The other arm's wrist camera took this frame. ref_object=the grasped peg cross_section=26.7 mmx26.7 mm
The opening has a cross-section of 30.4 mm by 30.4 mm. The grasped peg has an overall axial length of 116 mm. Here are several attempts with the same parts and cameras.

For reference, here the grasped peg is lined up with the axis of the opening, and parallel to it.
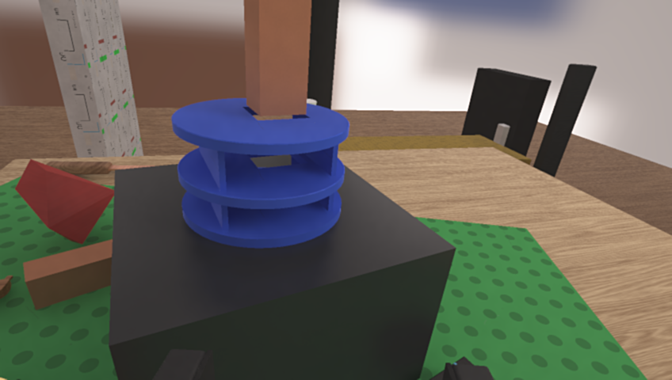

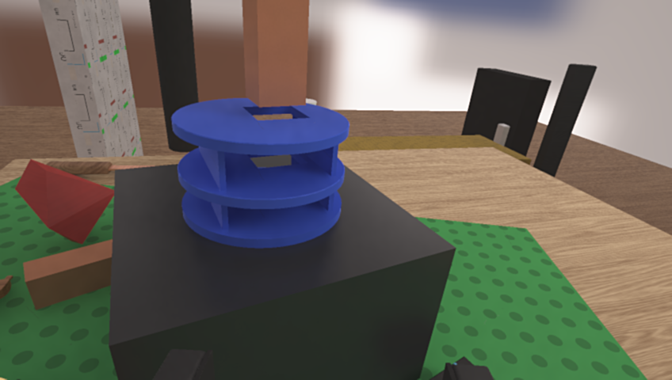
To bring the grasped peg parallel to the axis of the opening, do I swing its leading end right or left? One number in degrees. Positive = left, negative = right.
1
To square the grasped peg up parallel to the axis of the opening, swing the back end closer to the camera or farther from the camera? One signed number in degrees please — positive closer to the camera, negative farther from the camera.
0
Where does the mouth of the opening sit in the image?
(275, 112)
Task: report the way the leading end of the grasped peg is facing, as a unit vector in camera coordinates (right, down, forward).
[-0.07, 0.89, 0.45]

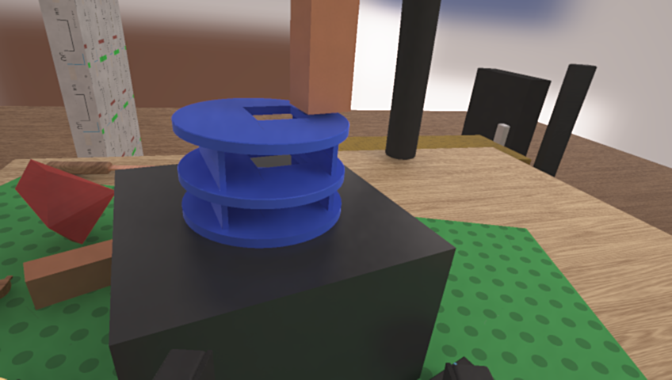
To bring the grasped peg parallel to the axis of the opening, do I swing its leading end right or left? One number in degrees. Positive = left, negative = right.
1
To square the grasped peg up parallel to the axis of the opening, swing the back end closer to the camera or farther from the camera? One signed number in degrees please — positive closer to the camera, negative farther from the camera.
0
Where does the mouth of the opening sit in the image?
(275, 112)
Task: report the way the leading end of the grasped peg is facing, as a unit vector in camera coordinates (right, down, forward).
[-0.06, 0.89, 0.45]

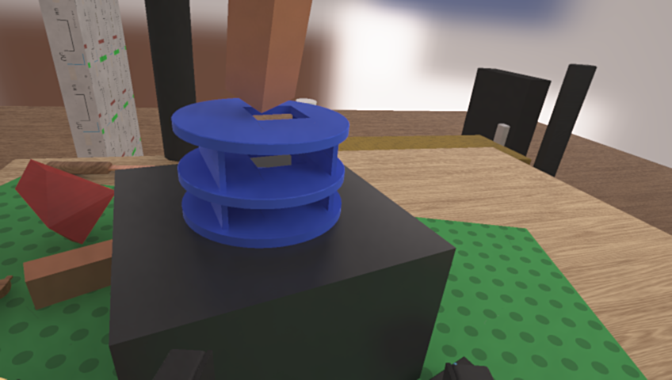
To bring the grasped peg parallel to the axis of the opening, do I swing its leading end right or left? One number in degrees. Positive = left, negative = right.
-6
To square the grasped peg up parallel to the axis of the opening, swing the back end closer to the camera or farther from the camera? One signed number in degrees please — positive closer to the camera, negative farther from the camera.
-20
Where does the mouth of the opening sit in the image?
(275, 112)
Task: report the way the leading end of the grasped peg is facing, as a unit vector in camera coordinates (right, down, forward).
[-0.24, 0.68, 0.69]

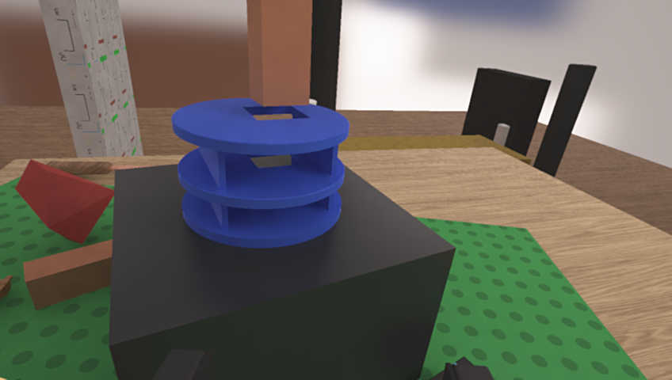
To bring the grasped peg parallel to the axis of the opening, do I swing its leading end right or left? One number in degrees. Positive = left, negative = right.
1
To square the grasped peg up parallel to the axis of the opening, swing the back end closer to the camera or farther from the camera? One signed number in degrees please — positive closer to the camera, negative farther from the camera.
3
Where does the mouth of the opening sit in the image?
(275, 112)
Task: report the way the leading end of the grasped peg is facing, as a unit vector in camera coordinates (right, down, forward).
[-0.06, 0.91, 0.40]

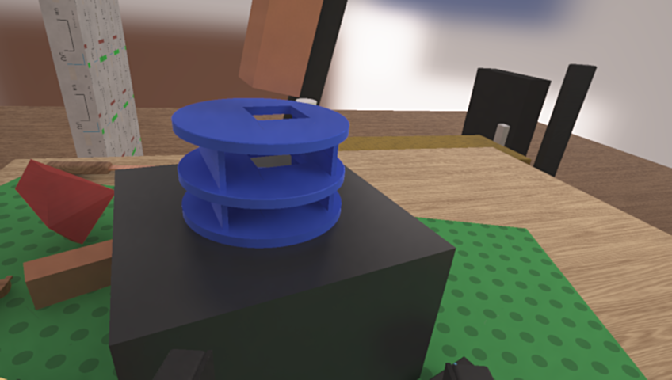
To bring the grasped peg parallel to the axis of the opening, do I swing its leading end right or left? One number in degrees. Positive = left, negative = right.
-12
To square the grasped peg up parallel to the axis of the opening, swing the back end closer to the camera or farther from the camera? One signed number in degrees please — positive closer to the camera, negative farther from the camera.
2
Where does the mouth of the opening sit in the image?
(275, 112)
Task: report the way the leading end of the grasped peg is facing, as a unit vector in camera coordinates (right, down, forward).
[-0.28, 0.89, 0.37]

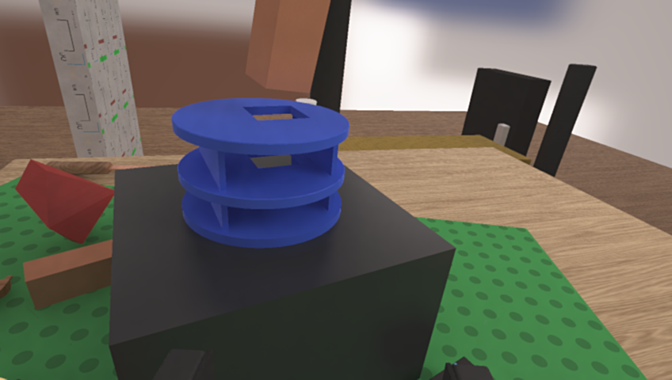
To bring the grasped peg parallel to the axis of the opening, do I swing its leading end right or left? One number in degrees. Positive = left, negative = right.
-10
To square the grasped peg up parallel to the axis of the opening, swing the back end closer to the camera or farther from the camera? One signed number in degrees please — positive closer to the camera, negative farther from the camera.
-3
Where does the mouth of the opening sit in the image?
(275, 112)
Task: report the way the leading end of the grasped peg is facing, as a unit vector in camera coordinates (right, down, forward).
[-0.25, 0.86, 0.45]

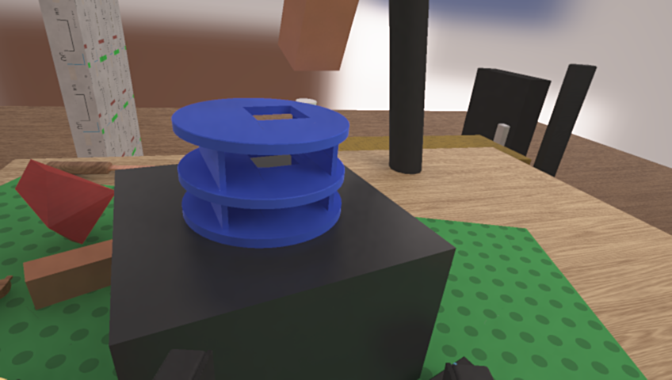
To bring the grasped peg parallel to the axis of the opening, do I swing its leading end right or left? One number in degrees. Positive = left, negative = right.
-8
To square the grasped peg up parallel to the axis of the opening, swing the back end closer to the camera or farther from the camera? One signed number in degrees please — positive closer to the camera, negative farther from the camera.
-21
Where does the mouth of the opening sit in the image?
(275, 112)
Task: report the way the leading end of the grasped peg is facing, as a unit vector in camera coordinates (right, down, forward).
[-0.24, 0.66, 0.71]
